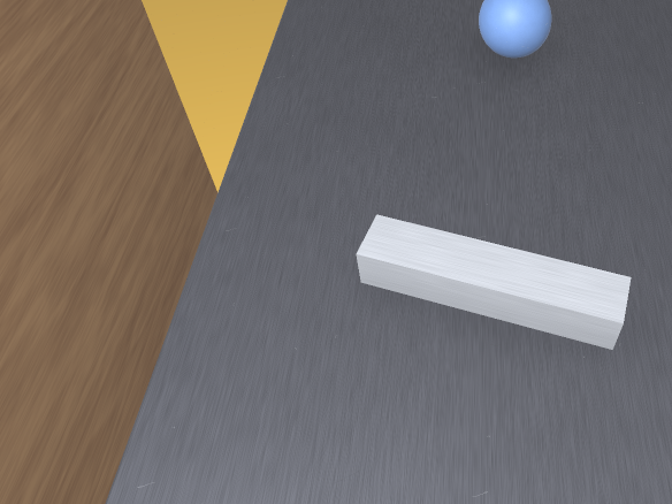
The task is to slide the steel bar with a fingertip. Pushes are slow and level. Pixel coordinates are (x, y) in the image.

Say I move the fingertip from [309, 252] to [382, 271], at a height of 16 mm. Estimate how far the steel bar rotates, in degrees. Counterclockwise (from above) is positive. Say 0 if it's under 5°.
0
